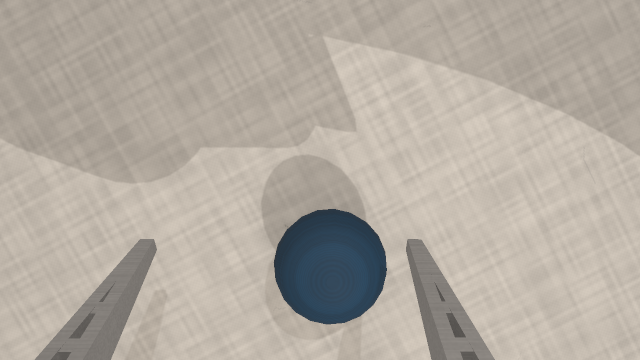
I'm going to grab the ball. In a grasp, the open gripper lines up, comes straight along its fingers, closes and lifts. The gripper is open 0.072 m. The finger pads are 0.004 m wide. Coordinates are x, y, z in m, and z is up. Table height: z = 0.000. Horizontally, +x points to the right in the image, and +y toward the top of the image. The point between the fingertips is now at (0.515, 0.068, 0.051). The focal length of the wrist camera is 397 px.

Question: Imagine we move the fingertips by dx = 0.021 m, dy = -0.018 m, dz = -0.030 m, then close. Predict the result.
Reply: It's held firmly, and lifts cleanly.
